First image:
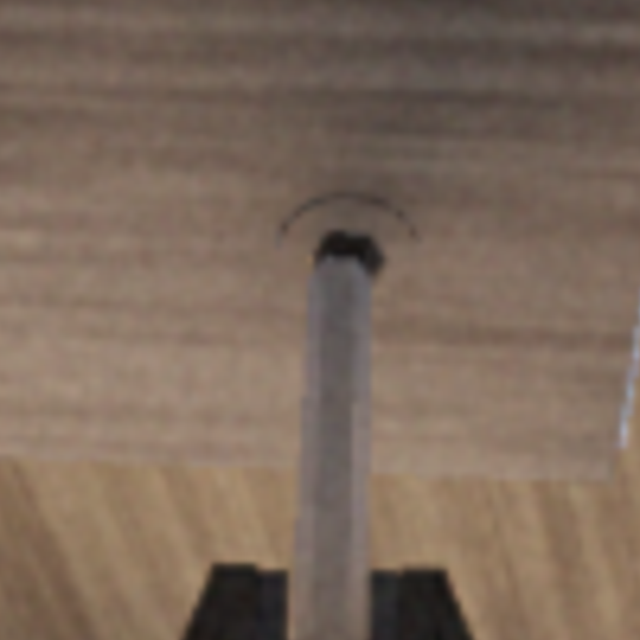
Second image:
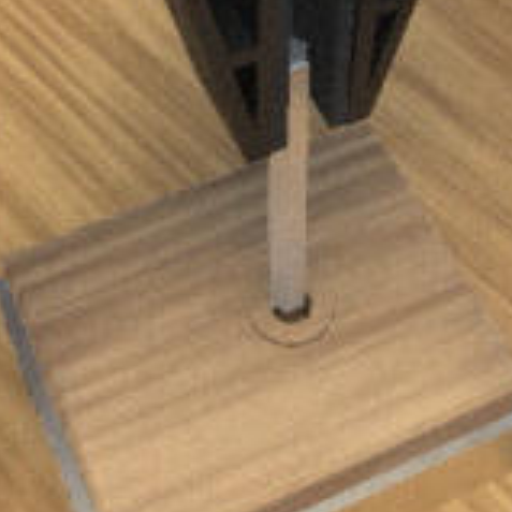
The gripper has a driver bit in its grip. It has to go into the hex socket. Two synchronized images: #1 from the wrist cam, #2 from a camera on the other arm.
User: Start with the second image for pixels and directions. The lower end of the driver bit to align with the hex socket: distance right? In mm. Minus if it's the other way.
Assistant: 0.5

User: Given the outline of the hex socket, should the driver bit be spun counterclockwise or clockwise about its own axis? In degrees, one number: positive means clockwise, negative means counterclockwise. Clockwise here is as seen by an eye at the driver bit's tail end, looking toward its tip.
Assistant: 1

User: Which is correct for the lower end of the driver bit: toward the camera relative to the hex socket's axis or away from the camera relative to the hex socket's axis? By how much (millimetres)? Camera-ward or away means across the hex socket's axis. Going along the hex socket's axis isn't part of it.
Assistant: toward, 0.3 mm

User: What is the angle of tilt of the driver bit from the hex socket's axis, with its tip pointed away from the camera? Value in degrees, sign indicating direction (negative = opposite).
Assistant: 1
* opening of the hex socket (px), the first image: [347, 262]
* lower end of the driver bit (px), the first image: [340, 279]
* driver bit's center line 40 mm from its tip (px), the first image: [329, 601]
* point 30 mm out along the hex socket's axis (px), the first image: [346, 486]
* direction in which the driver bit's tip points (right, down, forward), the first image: [0.00, -0.66, 0.75]
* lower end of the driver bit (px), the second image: [287, 297]
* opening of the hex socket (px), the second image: [291, 304]
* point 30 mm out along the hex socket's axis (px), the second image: [293, 185]
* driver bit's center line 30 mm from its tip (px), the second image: [288, 177]
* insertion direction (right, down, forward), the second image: [-0.03, 0.63, 0.77]
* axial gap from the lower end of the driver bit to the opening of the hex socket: 2.5 mm
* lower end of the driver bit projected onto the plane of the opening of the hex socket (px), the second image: [287, 306]
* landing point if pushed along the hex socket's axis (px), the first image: [340, 262]

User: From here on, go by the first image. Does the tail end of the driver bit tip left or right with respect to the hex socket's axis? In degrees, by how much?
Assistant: left, 1°
